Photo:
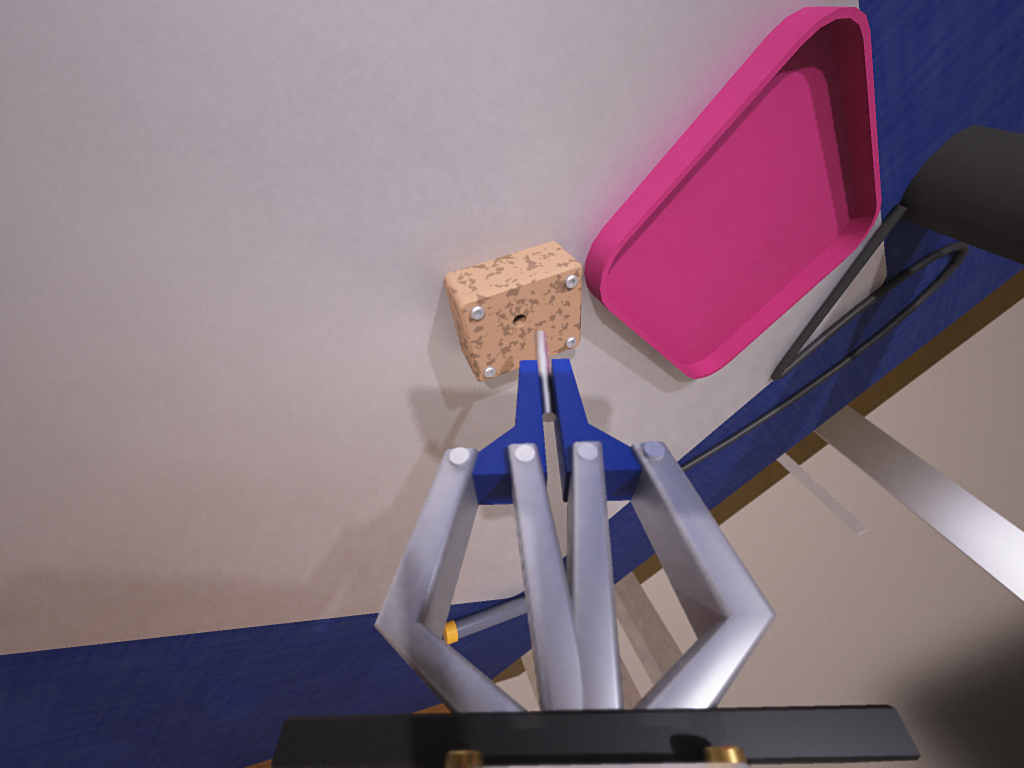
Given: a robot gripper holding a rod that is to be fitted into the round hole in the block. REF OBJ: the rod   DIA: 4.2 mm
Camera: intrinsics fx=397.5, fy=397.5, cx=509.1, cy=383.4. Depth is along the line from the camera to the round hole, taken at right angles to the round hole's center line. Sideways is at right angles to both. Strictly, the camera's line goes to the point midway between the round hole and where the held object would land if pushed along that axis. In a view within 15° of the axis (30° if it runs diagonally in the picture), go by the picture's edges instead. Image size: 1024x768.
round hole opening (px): [519, 320]
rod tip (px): [540, 335]
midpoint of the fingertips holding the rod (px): [544, 376]
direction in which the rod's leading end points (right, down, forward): [-0.01, -0.71, 0.70]
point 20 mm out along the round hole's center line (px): [544, 353]
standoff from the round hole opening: 12 mm
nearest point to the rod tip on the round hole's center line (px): [533, 339]
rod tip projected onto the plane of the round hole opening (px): [525, 316]

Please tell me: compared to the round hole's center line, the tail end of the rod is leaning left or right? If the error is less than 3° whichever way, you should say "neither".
left

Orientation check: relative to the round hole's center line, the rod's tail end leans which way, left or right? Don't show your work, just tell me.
left

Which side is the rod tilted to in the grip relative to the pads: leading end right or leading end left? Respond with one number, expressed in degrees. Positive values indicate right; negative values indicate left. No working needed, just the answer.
0
